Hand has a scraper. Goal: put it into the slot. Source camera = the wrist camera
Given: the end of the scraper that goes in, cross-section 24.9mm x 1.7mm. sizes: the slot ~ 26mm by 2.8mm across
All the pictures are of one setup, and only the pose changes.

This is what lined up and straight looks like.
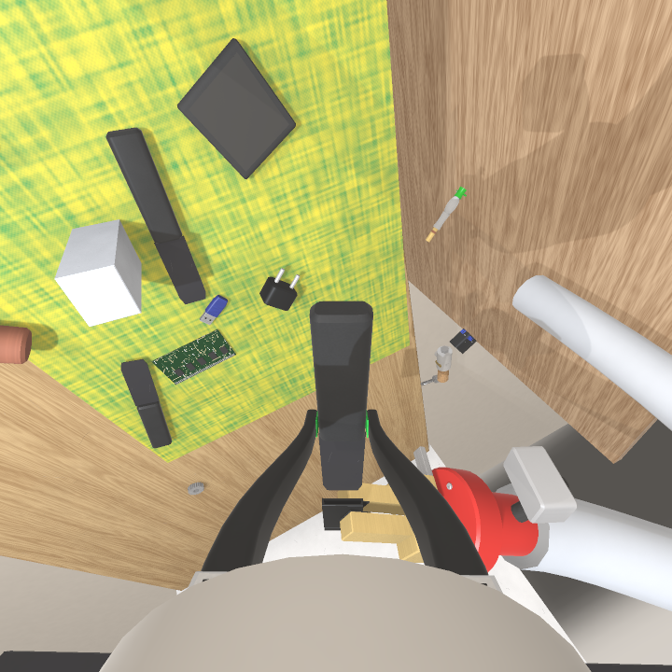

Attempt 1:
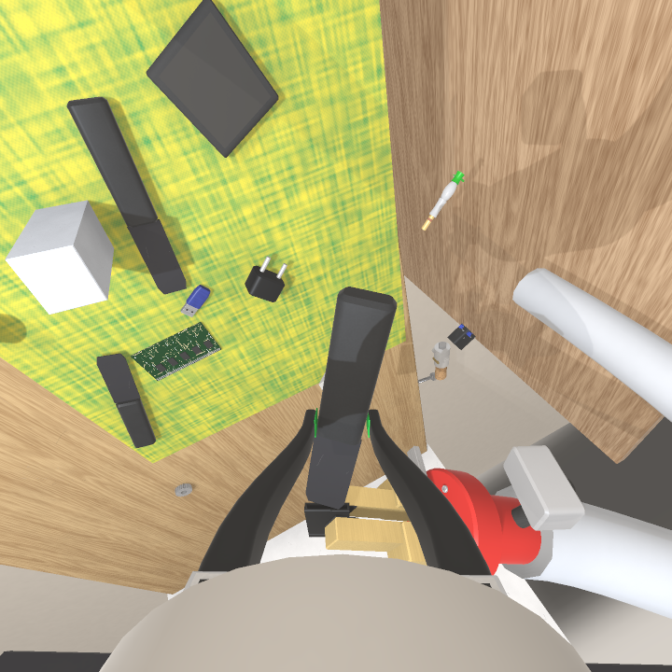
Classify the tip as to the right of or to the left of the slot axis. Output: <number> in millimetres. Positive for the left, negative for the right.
2.0
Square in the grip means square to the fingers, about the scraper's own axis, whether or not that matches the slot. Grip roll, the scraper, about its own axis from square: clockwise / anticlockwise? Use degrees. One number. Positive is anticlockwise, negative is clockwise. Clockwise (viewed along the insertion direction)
-11
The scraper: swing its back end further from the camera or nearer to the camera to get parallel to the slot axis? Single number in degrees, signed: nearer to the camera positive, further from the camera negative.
7
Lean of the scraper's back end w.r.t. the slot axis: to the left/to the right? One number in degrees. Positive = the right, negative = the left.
10
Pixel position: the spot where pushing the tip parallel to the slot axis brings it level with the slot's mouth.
[323, 505]
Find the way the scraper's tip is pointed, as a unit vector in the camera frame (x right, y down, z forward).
[-0.13, 0.82, 0.56]
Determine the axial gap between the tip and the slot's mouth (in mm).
1.7 mm

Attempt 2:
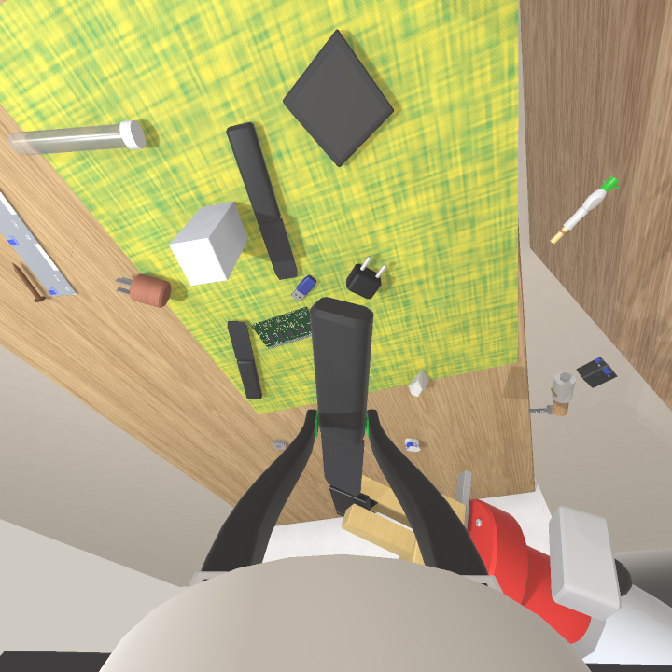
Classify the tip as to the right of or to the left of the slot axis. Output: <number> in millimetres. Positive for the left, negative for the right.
3.8
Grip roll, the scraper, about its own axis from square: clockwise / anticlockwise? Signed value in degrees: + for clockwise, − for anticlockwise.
24
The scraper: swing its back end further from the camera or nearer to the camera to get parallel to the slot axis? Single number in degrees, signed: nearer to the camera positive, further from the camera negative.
-2
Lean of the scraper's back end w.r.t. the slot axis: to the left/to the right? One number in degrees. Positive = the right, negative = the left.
6
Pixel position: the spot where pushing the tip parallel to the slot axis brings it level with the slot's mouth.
[345, 499]
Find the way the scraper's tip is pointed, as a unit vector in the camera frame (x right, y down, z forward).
[0.02, 0.74, 0.67]
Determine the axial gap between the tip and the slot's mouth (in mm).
15.2 mm
